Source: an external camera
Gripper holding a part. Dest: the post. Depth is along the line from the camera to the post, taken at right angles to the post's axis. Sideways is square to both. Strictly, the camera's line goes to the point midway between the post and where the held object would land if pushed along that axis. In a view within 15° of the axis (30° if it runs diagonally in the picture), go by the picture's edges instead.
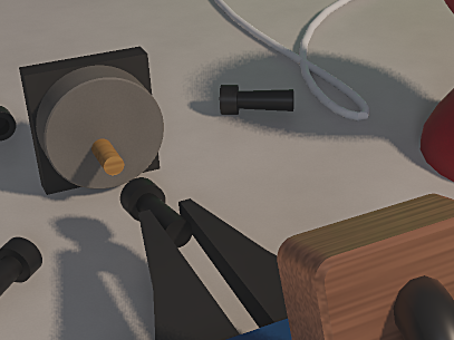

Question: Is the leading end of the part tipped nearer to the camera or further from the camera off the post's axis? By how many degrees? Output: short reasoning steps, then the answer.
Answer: If it were straight, the part would be seen about 33° from end-on
It's seen about 32° from end-on
Its rear end leans 33 - 32 = 1° nearer to the camera, so its leading end points further from the camera
So: 1° further
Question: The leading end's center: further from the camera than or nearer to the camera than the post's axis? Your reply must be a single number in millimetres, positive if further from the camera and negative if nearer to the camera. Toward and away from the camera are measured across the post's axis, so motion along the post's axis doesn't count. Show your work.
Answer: Leading end at (138, 195), post at (114, 165)
Gap along the axis ≈ 27.1 mm
Pushed straight on, it lands at (119, 167)
Its miss has a component of 4.5 px further from the camera
Scale that way ≈ 1.97 px/mm
Offset = 4.5 / 1.97 = 2.3 mm
So: 2.3
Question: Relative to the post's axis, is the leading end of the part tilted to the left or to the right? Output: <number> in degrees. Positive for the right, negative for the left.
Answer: -6
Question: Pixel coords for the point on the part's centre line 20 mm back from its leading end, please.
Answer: (157, 213)
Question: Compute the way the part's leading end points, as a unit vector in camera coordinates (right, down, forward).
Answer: [-0.55, -0.41, 0.73]
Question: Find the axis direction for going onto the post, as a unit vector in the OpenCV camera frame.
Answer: [-0.47, -0.49, 0.73]
